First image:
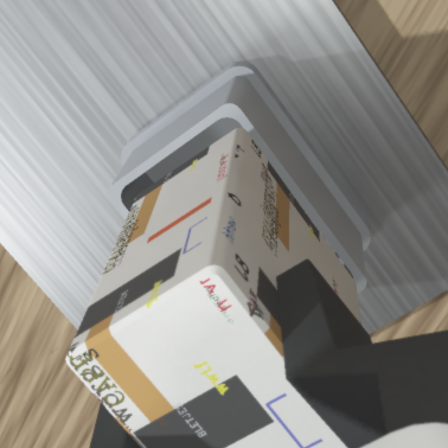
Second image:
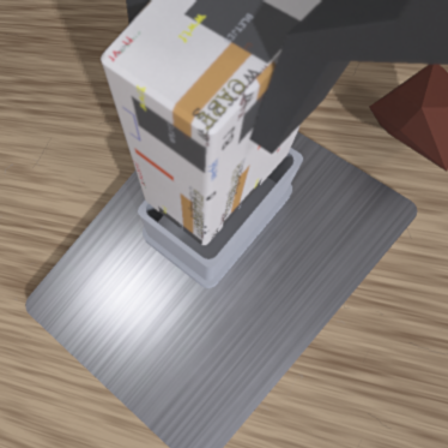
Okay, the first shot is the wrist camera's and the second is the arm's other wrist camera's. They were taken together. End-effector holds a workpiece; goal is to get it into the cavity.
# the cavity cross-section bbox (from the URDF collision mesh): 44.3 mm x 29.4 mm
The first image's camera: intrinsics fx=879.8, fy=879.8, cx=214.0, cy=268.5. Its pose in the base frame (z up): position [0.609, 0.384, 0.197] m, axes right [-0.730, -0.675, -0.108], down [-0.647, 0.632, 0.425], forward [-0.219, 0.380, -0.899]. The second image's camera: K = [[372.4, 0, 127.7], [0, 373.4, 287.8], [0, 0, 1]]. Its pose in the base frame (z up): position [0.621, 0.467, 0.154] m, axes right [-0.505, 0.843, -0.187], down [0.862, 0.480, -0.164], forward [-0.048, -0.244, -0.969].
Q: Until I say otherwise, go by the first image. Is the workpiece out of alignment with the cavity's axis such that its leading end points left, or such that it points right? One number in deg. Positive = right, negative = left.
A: -2
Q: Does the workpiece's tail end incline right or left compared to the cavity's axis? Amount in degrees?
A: Right, 2°
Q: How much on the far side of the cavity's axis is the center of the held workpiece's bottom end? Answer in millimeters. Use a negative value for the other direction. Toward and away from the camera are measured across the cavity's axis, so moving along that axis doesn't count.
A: -0.9
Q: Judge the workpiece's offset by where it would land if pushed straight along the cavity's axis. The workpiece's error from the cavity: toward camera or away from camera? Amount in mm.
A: Toward camera, 0.9 mm.
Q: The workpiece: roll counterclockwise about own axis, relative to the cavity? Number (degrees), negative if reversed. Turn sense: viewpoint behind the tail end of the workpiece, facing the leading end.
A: -1
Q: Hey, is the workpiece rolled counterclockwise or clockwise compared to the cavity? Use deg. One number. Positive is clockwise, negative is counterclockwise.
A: 1
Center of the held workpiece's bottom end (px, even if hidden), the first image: (247, 241)
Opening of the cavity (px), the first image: (237, 238)
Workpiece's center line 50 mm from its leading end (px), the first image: (231, 380)
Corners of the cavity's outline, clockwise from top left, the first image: (114, 193), (230, 110), (359, 283), (244, 351)
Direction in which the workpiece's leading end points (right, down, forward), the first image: [0.08, -0.44, 0.89]
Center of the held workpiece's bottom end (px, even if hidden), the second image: (214, 176)
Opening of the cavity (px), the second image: (217, 185)
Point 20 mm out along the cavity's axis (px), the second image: (221, 154)
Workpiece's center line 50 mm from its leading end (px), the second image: (226, 55)
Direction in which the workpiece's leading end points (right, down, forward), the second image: [0.18, 0.19, 0.97]
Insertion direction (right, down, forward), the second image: [0.19, 0.16, 0.97]
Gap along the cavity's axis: 2.6 mm
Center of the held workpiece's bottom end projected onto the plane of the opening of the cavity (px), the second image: (214, 180)
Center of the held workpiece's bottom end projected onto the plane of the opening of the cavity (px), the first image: (248, 236)
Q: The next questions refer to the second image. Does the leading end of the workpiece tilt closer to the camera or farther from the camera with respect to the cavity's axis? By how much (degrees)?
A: Closer, 2°
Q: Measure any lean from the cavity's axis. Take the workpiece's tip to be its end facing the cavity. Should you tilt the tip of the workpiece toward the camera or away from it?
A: away
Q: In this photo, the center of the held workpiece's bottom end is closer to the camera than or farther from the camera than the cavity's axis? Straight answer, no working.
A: Farther
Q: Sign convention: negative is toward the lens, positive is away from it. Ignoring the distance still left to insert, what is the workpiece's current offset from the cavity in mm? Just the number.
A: 1.9
